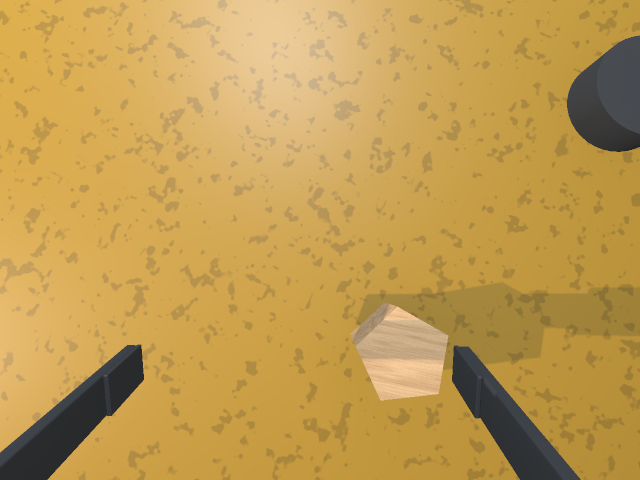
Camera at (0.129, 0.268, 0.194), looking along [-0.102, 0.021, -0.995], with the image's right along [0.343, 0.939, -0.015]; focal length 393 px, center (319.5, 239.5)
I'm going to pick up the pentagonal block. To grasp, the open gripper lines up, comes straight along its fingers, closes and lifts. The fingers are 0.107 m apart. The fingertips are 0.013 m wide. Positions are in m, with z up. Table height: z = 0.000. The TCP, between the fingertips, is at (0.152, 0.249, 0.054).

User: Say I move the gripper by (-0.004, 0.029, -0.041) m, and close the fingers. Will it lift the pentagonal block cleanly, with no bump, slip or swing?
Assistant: Yes.
